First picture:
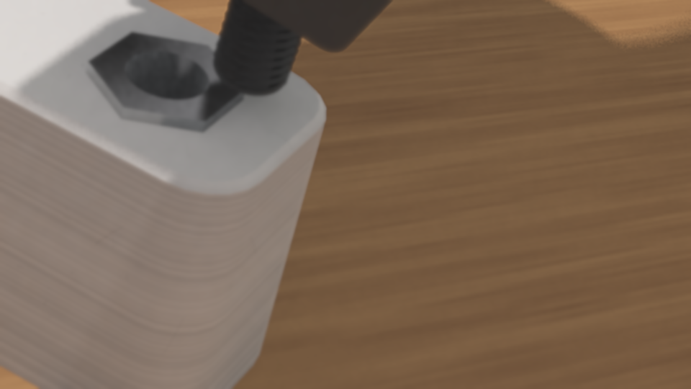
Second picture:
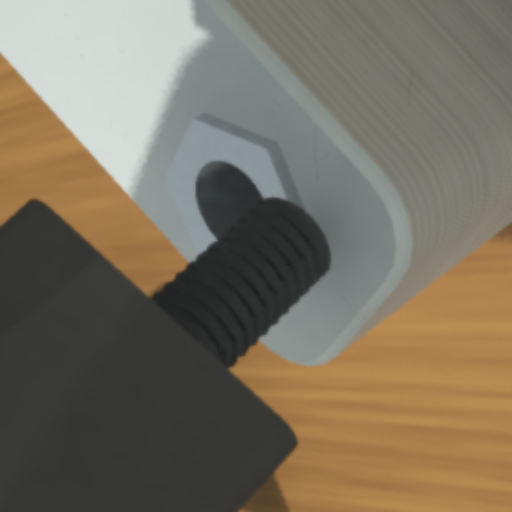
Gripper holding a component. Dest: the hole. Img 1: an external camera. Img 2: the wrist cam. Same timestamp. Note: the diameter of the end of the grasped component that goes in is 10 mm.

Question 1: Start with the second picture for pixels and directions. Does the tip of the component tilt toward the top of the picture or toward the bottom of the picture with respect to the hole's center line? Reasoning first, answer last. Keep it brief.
Tip at (293, 236)
30 mm back along its center line: (82, 435)
If it were straight, that would be at (61, 383)
The difference has a component of 57.8 px toward the bottom of the picture
At about 11.95 px/mm, that's 57.8 / 11.95 = 4.8 mm
Its tail end leans asin(4.8 / 30) = 9° that way, so its tip points toward the top of the picture
Answer: Up
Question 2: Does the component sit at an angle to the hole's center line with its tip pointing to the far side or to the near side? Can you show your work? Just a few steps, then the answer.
If it were straight, the component would be seen about 49° from end-on
It's seen about 56° from end-on
Its tail end leans 56 - 49 = 7° to the far side, so its tip points to the near side
Answer: Near side
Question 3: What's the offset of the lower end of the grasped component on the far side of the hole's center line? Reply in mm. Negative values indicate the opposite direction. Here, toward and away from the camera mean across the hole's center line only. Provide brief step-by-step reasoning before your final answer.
The second picture: tip at (293, 236), hole at (231, 208)
The first picture: tip at (249, 69), hole at (167, 75)
Let g be the gap along the axis, d the offset away from the second picture's camera, and s the offset downward in the second picture
s ≈ 5.6 mm
In the second picture it looks -4.0 mm out along the axis: 0.78 g + 0.63 d - 0.02 s = -4.0
In the first picture it looks 2.8 mm out along the axis: 0.84 g - 0.4 d - 0.38 s = 2.8
Solving: g = 1.8 mm, d = -8.5 mm
Answer: -8.5
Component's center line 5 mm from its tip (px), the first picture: (258, 41)
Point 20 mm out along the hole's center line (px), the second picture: (88, 290)
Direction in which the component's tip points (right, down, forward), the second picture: [0.59, -0.65, 0.48]
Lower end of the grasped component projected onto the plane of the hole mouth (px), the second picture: (305, 229)
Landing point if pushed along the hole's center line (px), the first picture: (246, 82)
